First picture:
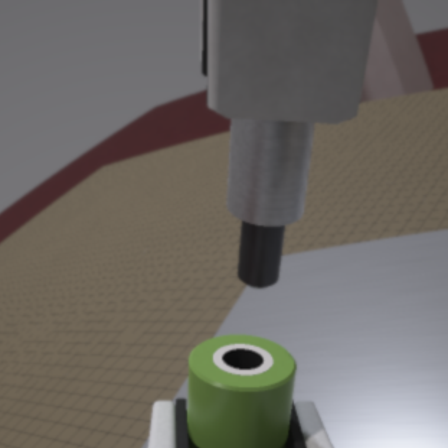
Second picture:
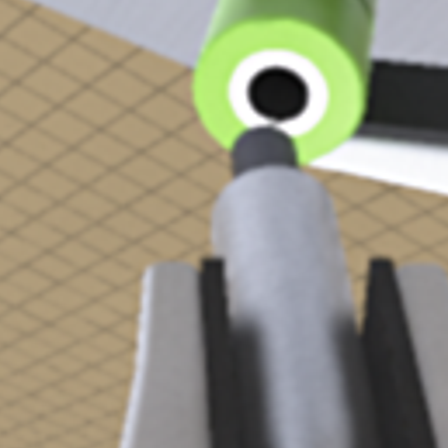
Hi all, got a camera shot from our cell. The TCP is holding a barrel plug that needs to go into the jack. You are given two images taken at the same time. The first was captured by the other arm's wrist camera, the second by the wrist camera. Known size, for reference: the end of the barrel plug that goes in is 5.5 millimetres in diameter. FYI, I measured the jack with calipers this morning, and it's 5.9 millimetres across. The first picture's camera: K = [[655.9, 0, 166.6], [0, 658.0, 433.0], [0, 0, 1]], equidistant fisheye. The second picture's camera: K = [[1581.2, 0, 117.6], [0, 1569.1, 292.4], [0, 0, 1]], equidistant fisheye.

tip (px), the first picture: (257, 280)
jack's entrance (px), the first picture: (243, 359)
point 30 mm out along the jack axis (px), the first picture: (256, 146)
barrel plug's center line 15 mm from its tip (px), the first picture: (267, 177)
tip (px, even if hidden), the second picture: (263, 148)
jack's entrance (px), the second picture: (278, 94)
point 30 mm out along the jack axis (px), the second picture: (231, 282)
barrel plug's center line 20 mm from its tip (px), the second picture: (283, 288)
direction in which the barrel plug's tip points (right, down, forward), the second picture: [0.01, -0.57, 0.82]
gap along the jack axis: 12.1 mm
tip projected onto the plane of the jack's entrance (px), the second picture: (279, 82)
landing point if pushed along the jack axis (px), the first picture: (251, 359)

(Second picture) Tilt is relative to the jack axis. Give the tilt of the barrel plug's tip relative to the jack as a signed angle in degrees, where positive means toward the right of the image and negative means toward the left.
-10.9°

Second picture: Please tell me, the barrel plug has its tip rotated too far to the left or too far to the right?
Too far to the left.

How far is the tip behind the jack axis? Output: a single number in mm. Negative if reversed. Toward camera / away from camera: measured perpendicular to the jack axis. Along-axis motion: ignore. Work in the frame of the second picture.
-1.2

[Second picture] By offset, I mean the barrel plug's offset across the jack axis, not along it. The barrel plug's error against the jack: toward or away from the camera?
Toward

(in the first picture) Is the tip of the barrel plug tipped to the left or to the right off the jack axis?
left

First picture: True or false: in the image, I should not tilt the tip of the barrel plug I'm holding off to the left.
True

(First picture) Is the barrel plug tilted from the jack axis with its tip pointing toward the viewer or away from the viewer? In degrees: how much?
10.9° away

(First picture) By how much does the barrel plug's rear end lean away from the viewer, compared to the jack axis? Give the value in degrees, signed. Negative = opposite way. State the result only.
-10.9

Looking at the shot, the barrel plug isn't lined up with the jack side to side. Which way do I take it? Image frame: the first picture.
Left

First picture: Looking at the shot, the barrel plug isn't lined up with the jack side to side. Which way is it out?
Right
